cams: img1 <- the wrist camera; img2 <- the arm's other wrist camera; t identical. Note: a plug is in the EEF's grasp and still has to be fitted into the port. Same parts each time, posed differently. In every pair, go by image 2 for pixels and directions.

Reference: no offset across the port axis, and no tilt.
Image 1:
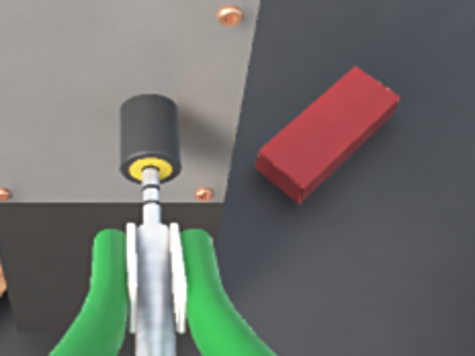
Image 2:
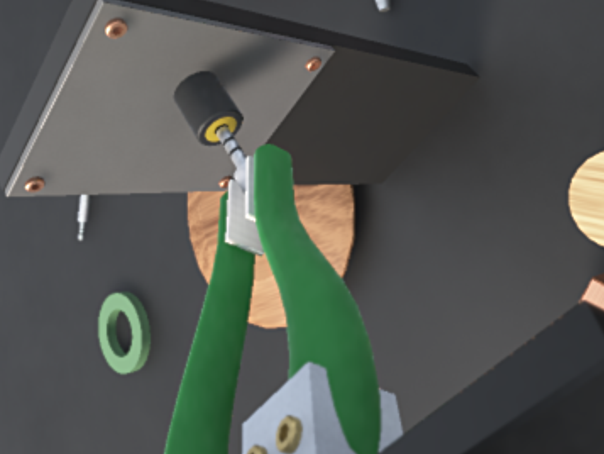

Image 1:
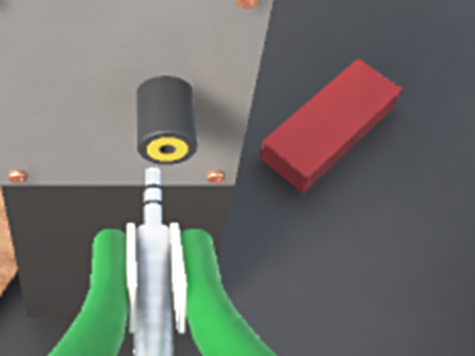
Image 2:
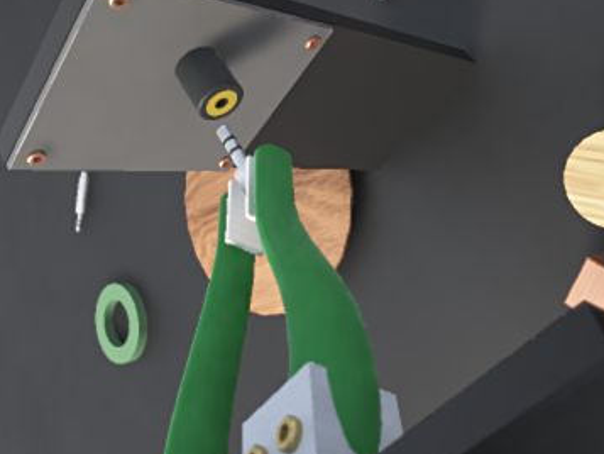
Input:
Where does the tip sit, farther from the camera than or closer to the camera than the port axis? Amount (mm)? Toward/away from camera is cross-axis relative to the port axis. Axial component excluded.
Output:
farther, 0.8 mm
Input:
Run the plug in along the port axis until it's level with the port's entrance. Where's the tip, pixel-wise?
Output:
[211, 112]
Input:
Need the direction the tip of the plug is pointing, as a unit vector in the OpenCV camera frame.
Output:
[-0.47, -0.74, 0.48]

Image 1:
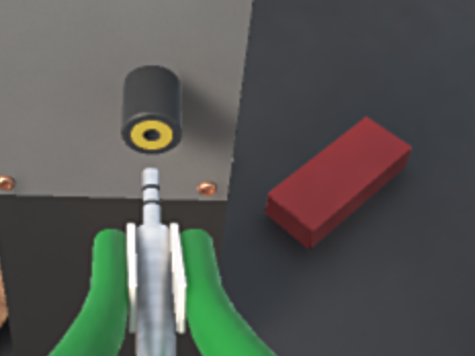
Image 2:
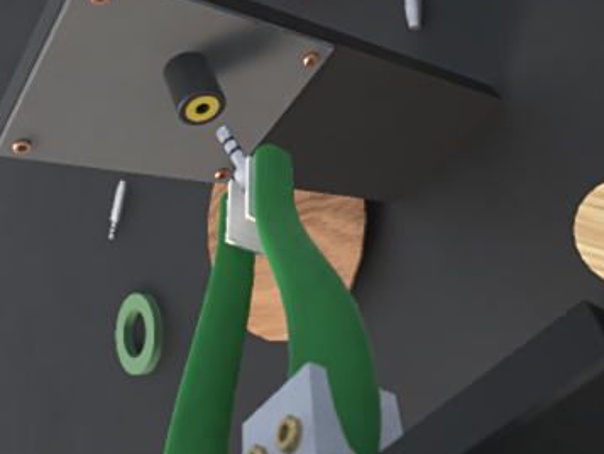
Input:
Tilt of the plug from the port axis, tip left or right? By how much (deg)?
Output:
left, 7 degrees
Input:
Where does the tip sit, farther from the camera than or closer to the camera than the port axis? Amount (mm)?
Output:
farther, 2.7 mm
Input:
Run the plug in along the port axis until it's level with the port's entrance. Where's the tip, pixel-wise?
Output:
[213, 111]
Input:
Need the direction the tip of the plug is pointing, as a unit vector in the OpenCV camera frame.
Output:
[-0.47, -0.72, 0.51]

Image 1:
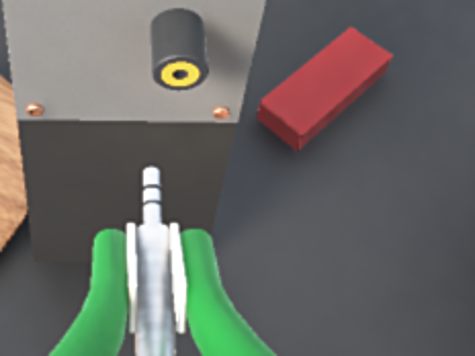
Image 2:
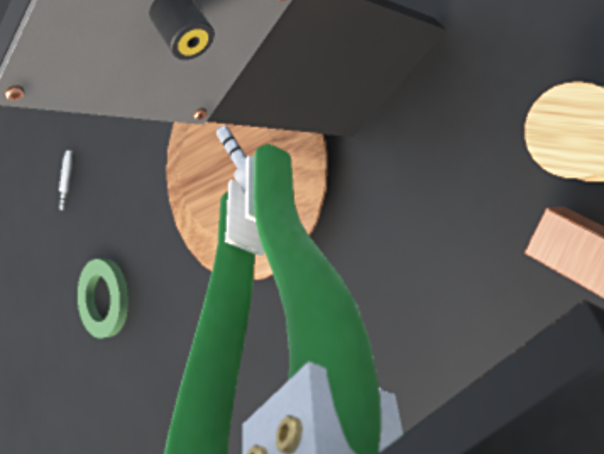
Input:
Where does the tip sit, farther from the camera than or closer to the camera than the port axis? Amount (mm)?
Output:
farther, 4.2 mm
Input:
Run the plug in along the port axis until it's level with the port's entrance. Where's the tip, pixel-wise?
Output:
[179, 63]
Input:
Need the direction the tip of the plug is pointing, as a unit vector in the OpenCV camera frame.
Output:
[-0.47, -0.72, 0.50]

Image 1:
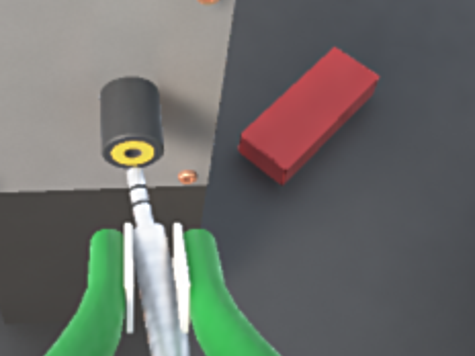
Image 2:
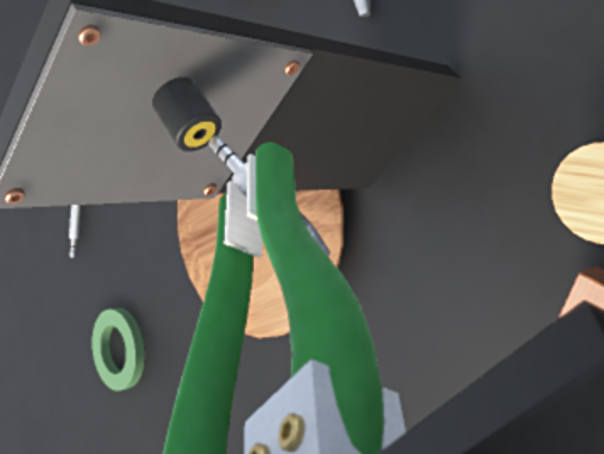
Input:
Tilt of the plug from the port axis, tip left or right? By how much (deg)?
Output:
left, 7 degrees
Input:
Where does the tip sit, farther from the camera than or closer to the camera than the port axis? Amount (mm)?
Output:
farther, 2.3 mm
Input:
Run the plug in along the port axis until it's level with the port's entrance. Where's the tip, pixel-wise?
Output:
[209, 134]
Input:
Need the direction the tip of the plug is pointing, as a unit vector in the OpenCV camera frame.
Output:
[-0.58, -0.59, 0.56]

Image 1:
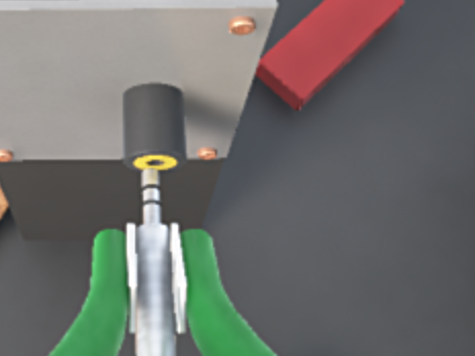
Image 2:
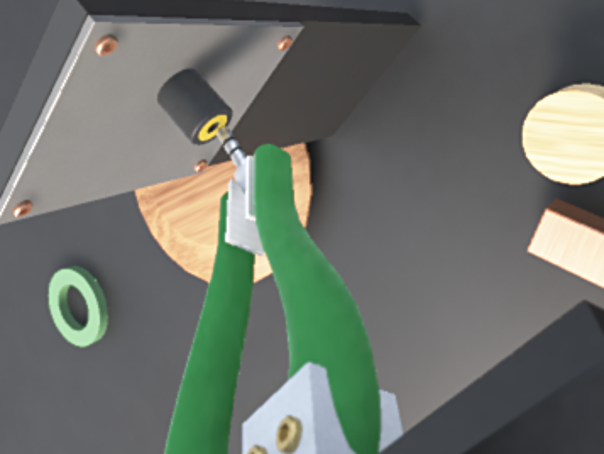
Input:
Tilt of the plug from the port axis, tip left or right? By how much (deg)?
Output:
right, 8 degrees
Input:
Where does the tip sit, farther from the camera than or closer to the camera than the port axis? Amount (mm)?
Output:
farther, 3.5 mm
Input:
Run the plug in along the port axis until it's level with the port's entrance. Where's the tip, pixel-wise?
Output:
[220, 128]
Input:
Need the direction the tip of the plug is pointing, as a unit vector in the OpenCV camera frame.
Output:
[-0.47, -0.72, 0.51]
